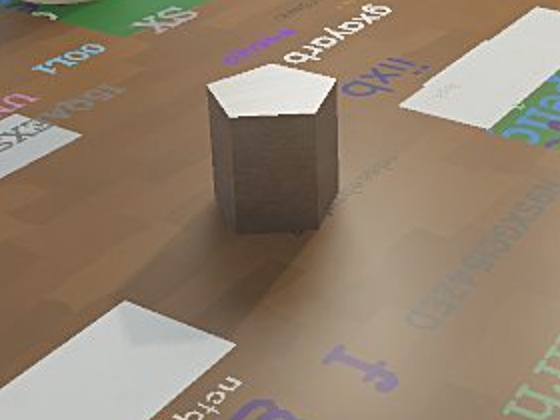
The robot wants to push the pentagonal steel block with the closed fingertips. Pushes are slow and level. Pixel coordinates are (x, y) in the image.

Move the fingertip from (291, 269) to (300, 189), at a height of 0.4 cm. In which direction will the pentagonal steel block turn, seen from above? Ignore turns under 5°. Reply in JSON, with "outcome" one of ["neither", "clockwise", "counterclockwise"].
{"outcome": "counterclockwise"}
